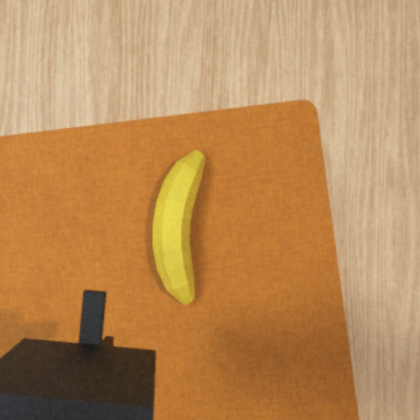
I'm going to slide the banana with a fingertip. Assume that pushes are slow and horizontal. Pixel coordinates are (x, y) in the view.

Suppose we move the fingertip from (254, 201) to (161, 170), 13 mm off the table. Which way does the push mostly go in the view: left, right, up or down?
left

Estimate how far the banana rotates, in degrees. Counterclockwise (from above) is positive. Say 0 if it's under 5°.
31
